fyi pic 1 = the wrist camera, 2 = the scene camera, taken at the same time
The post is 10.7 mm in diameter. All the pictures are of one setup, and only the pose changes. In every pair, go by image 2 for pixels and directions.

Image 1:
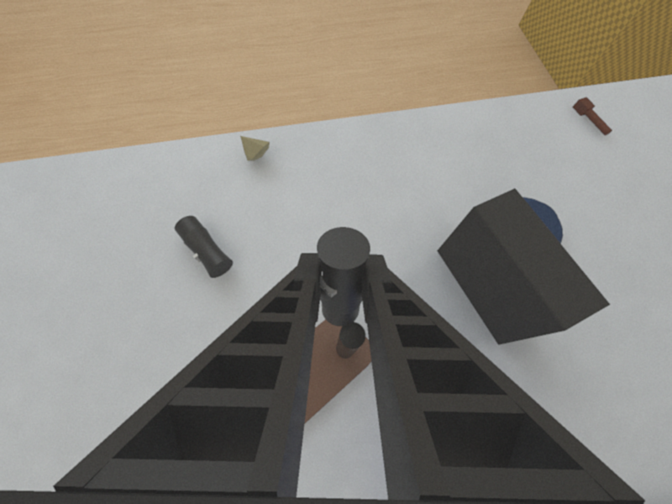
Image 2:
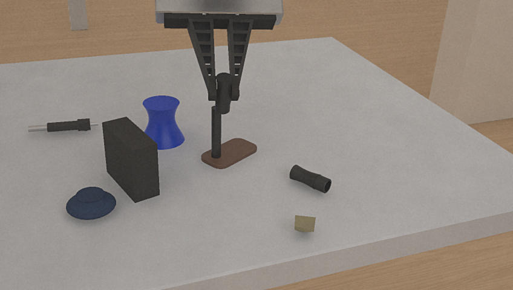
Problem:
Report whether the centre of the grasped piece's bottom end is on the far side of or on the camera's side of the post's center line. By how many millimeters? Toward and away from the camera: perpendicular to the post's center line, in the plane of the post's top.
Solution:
9.4 mm to the camera's side
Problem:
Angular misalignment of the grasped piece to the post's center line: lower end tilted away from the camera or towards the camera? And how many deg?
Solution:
15 deg away
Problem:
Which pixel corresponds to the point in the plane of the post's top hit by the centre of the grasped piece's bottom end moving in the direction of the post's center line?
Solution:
(222, 111)
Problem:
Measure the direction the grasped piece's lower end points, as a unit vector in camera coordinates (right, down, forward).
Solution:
[-0.09, 0.73, 0.68]
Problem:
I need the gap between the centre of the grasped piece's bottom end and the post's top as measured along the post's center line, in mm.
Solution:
2.0

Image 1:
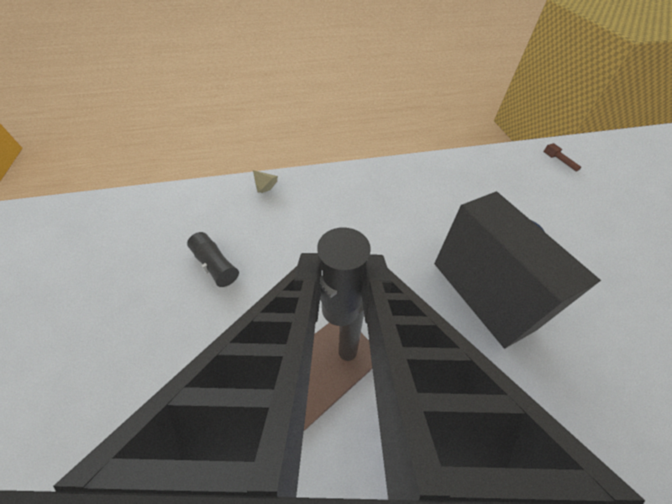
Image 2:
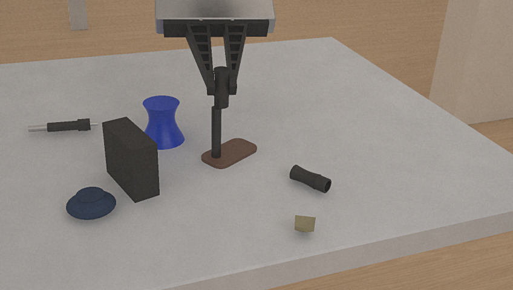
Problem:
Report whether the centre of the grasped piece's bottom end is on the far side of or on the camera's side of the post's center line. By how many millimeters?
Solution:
3.7 mm to the far side
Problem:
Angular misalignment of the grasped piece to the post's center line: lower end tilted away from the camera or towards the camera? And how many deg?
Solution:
0 deg
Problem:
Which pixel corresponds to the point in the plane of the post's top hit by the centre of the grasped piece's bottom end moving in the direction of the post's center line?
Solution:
(221, 106)
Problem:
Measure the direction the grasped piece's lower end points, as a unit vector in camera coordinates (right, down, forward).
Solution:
[-0.03, 0.88, 0.47]
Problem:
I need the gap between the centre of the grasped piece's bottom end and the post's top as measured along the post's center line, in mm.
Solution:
0.2

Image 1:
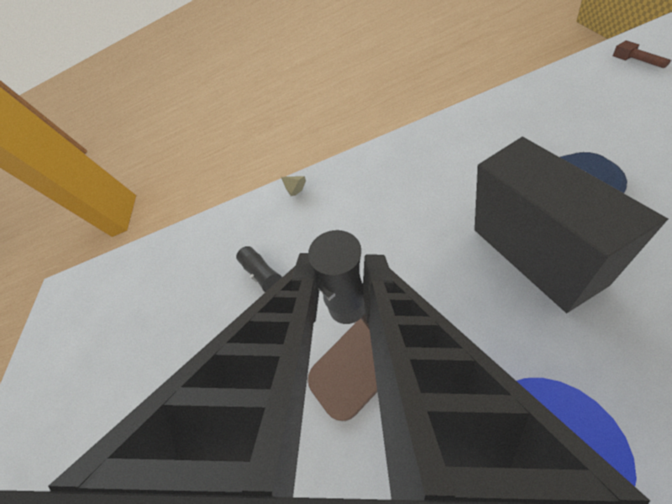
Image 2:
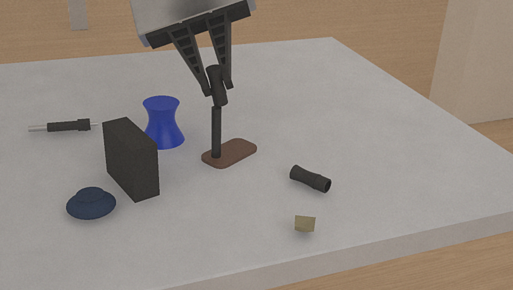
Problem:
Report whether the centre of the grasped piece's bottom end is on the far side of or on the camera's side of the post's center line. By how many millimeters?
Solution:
5.2 mm to the far side
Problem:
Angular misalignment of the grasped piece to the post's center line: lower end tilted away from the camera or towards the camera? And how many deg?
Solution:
2 deg away
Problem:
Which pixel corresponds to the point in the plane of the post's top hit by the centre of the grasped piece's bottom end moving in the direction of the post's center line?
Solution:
(221, 105)
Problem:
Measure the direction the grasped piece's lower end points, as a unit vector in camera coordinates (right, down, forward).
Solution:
[0.16, 0.84, 0.51]
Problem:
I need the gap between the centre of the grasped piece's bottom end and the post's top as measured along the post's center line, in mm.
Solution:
2.5

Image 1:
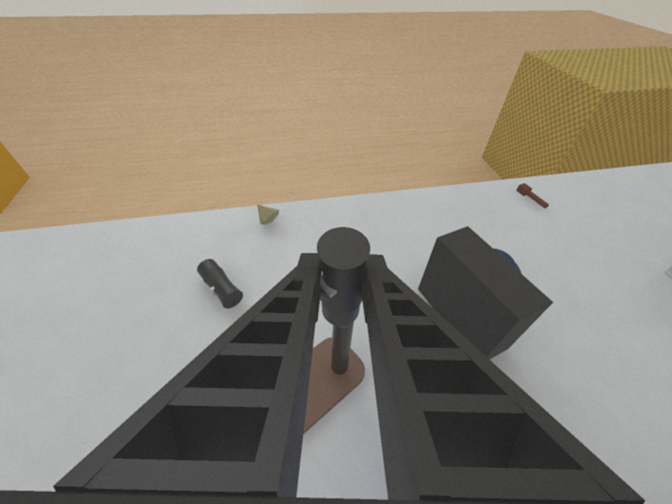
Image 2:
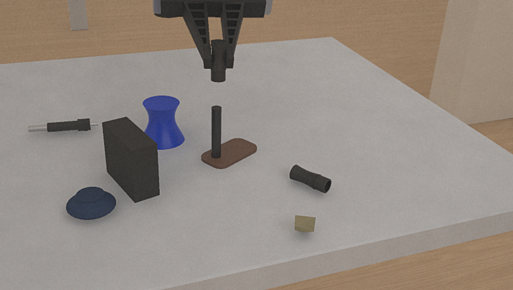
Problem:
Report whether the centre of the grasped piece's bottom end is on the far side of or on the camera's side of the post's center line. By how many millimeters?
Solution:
11.3 mm to the far side
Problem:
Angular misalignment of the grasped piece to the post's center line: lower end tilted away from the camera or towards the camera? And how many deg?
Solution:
5 deg towards
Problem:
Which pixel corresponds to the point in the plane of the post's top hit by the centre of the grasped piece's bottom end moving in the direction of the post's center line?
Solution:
(217, 103)
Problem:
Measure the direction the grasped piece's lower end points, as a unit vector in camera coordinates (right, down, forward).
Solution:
[-0.04, 0.92, 0.39]
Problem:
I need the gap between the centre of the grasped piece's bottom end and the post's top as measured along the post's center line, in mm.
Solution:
26.1
